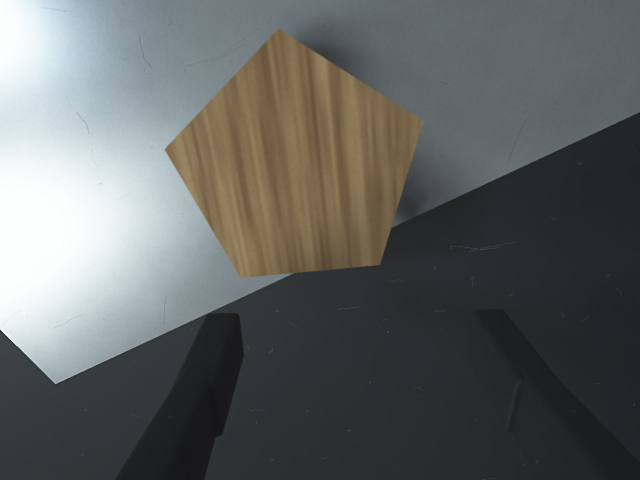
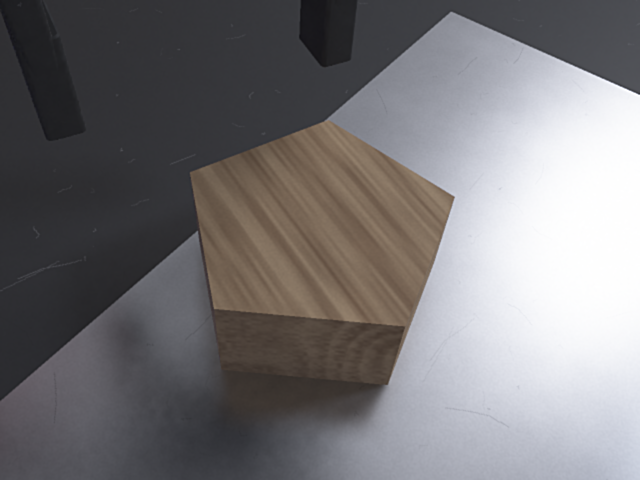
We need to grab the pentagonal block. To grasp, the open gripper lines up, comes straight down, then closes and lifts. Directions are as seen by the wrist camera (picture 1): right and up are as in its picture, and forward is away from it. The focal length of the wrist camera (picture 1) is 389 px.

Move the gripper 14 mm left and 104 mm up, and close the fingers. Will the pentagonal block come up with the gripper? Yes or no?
No

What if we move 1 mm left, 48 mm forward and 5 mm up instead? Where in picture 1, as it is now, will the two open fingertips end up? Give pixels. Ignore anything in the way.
[261, 297] and [423, 295]

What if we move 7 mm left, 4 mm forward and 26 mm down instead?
[222, 411] and [440, 408]
